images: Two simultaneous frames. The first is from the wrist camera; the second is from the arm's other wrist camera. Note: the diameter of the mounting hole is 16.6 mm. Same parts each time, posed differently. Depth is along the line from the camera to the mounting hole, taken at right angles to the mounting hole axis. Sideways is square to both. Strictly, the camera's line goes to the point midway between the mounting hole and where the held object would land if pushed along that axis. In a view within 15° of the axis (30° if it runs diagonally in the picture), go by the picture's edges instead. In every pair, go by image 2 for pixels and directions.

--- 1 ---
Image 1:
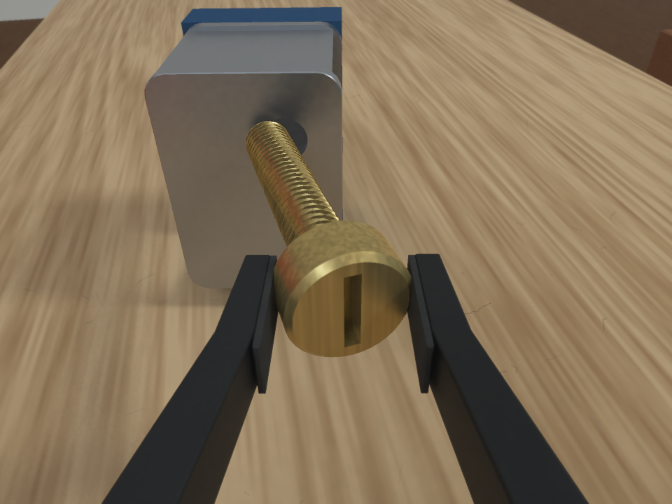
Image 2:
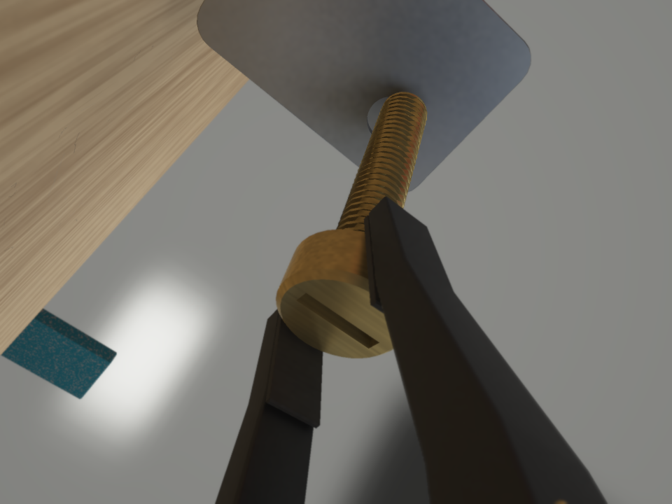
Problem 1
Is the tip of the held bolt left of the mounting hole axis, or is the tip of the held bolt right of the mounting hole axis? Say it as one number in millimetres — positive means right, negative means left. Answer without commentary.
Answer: 5.1
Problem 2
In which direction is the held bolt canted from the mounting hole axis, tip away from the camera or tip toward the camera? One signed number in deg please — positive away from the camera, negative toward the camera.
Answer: -13.6

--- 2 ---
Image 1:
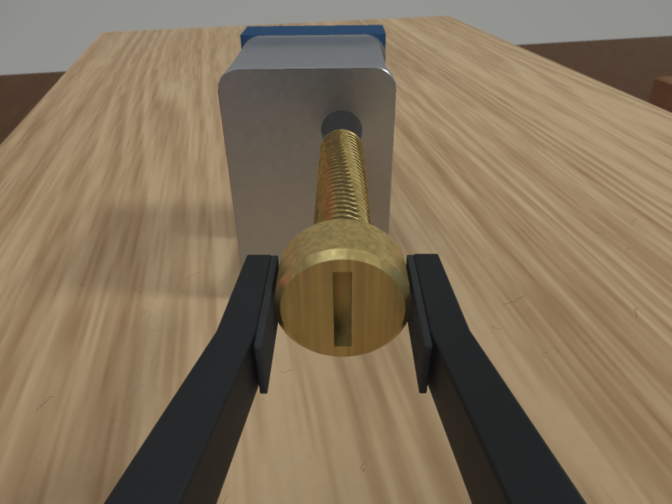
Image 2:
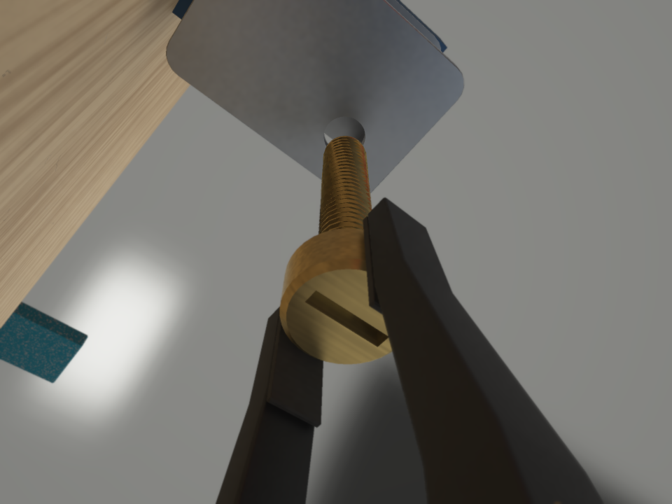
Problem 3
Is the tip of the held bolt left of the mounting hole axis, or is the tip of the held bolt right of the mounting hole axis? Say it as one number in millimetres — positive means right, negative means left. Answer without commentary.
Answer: 0.0
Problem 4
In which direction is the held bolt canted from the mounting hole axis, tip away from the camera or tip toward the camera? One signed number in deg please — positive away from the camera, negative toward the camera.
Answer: 0.0

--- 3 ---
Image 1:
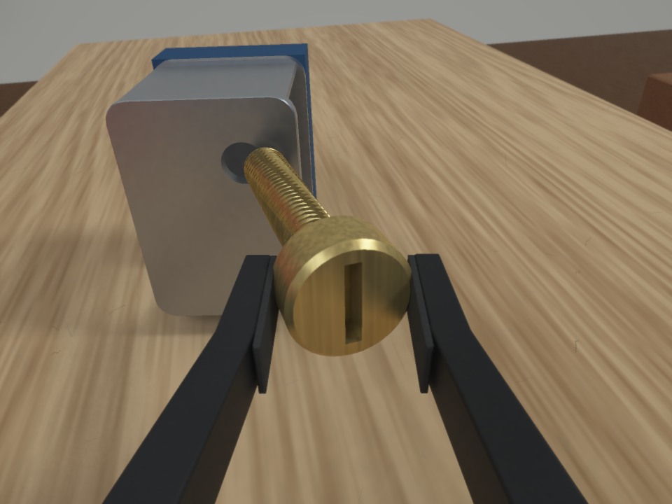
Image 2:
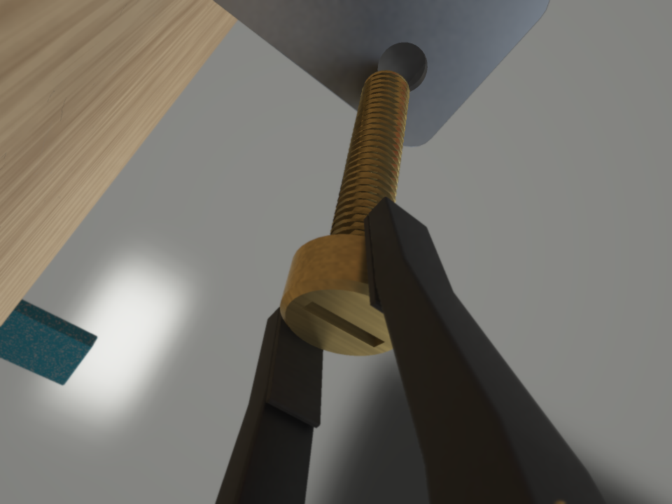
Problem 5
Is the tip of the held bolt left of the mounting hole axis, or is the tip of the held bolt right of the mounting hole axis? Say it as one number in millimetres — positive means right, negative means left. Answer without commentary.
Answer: -7.2
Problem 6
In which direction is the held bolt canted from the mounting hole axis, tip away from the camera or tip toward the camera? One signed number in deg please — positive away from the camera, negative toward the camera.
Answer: -13.3

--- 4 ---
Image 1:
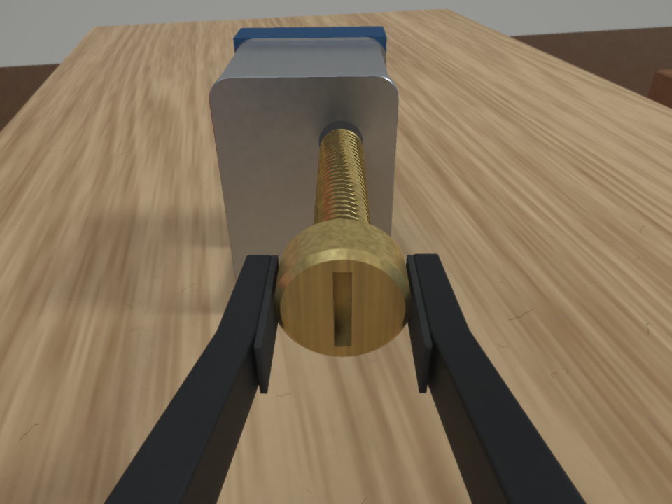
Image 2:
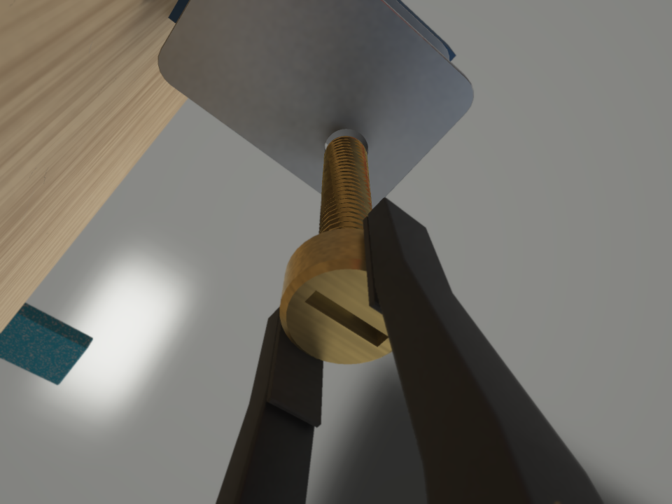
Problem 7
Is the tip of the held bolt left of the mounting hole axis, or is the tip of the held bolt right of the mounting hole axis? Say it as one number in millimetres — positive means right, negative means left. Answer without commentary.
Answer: -0.2
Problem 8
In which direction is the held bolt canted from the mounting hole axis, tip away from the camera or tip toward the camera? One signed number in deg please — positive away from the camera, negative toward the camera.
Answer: -0.3

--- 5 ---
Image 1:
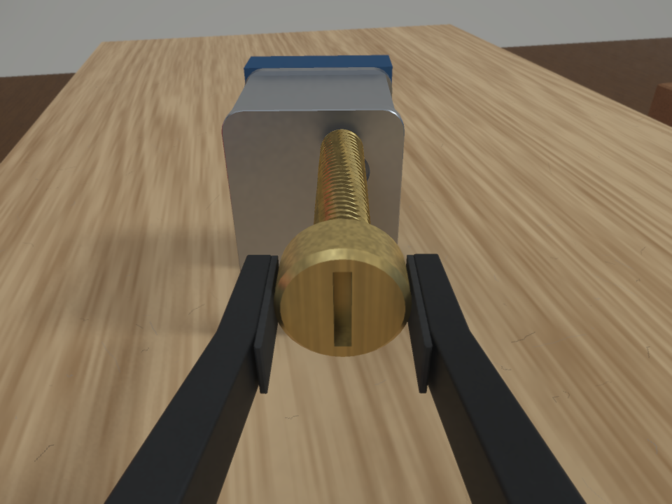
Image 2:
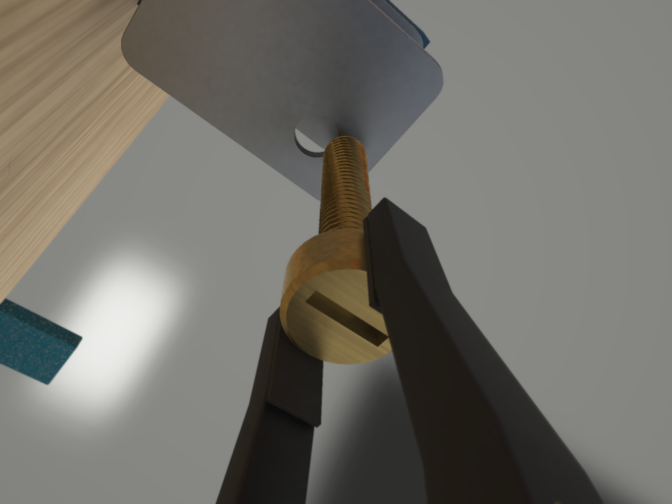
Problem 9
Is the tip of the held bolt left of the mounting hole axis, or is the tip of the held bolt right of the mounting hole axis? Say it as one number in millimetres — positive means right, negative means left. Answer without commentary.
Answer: 10.8
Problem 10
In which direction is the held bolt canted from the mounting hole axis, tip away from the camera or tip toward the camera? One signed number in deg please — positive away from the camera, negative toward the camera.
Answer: 0.0

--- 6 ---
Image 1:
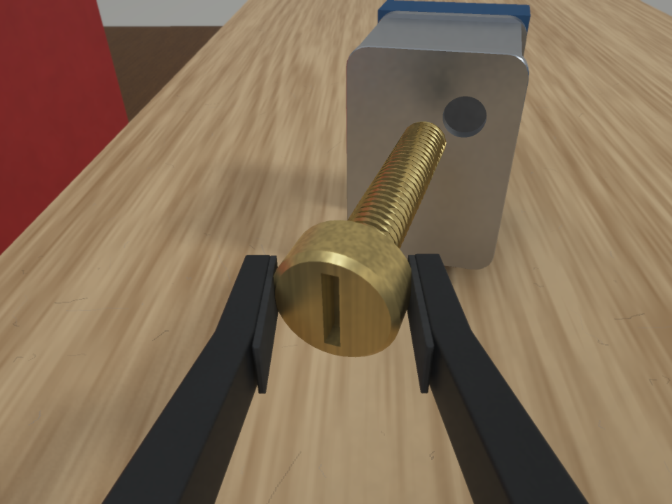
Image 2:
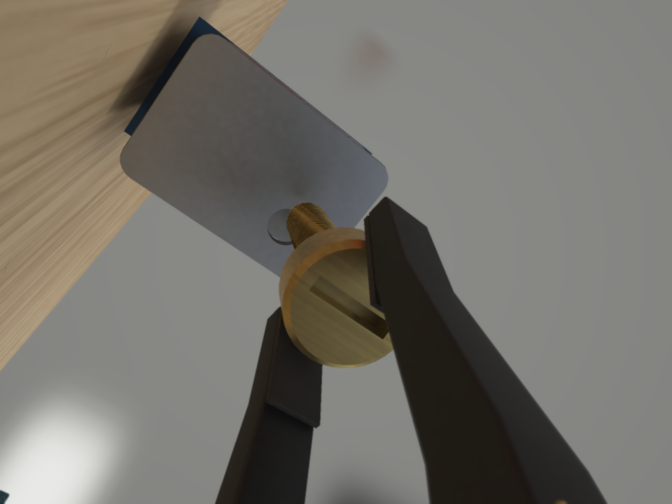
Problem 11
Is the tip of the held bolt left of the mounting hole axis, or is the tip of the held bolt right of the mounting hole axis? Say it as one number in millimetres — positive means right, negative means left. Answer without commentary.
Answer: 8.4
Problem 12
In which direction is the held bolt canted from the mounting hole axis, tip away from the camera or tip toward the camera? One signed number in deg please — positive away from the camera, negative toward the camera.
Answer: 3.6
